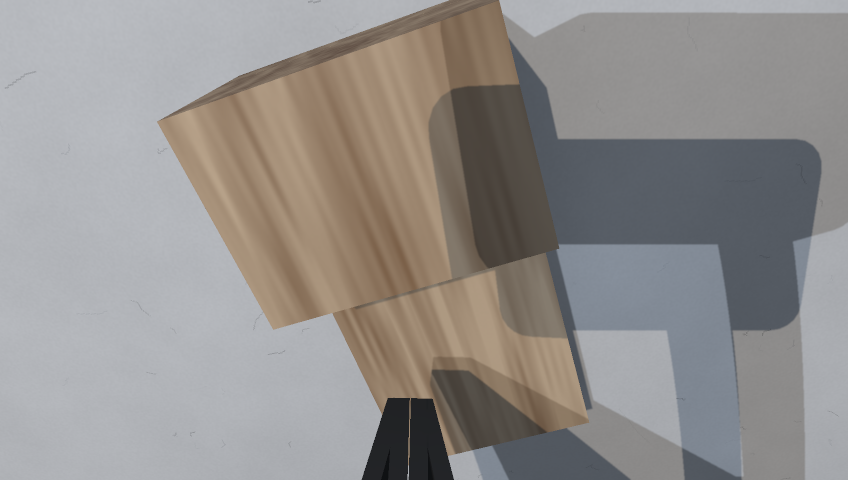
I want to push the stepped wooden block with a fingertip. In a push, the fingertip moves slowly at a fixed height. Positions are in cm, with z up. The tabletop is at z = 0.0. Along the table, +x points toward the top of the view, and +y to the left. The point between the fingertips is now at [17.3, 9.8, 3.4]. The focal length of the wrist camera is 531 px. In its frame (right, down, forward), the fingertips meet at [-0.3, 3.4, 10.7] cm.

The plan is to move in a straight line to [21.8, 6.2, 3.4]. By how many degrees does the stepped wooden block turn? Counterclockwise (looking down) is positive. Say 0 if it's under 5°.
0

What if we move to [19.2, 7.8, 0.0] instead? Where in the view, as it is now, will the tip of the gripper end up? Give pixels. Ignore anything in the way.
[492, 245]
